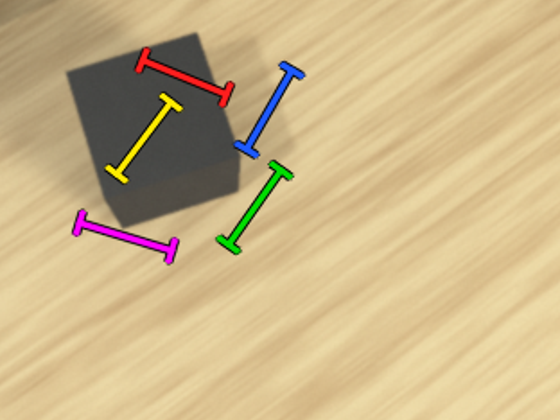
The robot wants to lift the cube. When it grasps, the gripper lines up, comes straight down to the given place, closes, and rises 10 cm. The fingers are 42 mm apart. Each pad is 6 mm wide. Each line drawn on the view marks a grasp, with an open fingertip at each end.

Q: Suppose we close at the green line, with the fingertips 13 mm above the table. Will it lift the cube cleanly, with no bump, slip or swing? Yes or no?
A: No
